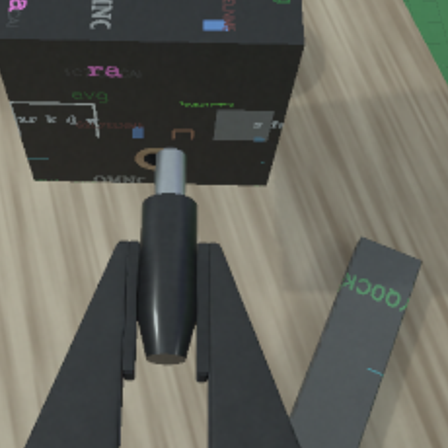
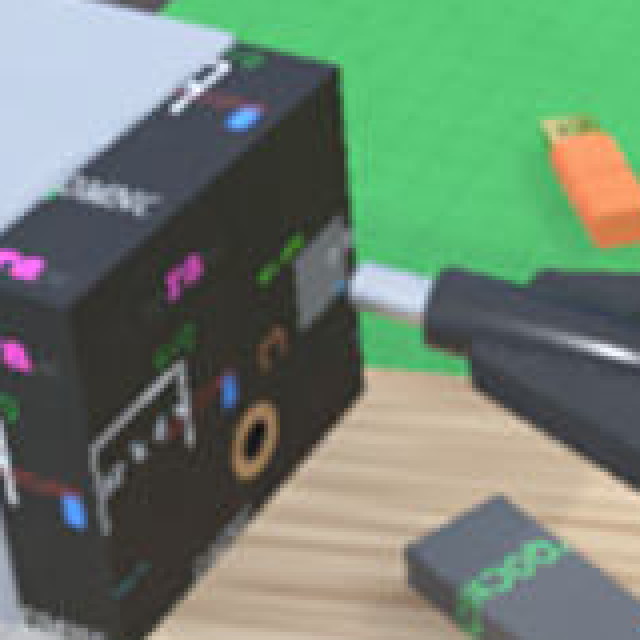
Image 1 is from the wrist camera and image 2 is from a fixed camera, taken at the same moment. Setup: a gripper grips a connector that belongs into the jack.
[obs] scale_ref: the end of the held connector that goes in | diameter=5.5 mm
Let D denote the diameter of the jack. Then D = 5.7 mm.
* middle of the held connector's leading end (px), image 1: (170, 152)
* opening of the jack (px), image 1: (156, 159)
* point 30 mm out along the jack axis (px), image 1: (152, 285)
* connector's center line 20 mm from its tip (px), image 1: (168, 253)
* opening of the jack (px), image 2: (255, 440)
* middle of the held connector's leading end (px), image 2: (356, 283)
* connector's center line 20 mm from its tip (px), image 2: (514, 327)
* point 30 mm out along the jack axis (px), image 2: (475, 508)
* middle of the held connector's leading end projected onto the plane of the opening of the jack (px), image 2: (249, 254)
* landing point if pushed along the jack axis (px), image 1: (172, 89)

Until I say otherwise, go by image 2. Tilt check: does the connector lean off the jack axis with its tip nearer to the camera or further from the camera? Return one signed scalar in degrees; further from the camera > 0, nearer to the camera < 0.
0

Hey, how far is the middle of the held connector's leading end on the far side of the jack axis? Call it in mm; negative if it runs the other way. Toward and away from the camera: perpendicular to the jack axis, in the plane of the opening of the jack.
-15

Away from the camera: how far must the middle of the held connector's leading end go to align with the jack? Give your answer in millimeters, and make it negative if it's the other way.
+15

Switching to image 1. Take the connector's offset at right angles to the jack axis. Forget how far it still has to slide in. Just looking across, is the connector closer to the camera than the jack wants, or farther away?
closer

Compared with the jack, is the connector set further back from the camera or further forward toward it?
Further forward

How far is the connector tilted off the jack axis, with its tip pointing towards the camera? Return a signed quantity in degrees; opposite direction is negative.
0
